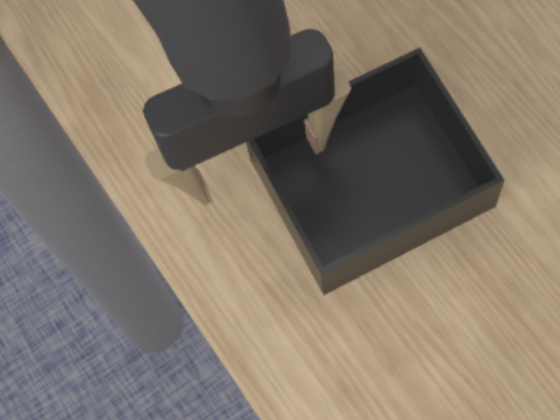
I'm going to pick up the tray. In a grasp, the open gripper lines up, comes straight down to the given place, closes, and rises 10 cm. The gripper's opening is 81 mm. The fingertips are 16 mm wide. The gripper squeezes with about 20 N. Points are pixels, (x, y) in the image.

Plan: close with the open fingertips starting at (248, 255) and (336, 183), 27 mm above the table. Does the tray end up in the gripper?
Yes
